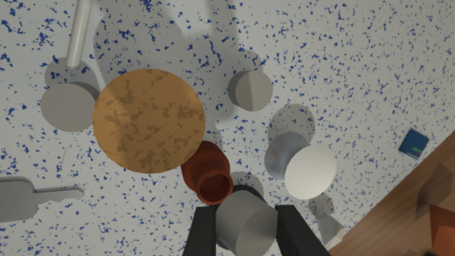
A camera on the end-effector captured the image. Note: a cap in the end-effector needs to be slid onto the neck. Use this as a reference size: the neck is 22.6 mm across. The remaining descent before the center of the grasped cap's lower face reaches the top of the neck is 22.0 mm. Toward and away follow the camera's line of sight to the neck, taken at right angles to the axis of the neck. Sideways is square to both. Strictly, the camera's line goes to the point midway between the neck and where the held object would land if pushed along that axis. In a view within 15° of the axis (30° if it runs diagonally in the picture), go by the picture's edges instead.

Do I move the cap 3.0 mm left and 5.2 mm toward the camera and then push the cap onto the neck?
Not yet. Tilt the cap's rear end 17 deg left and 8 deg toward the camera, pivoting on its leading end. Then make that move, and slide it straight on.

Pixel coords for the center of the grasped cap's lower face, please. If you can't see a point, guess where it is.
(235, 214)

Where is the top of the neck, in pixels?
(215, 188)

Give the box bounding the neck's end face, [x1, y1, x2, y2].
[197, 171, 232, 204]

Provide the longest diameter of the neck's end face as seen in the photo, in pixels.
37

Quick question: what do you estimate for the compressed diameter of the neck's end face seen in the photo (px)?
32

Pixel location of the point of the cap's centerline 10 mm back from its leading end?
(248, 225)

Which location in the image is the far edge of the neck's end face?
(222, 201)

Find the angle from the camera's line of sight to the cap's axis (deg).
51

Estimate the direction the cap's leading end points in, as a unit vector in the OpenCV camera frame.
[-0.57, -0.23, 0.79]

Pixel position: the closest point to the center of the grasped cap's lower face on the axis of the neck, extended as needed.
(226, 210)

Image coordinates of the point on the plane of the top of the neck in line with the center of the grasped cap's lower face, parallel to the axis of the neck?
(223, 192)
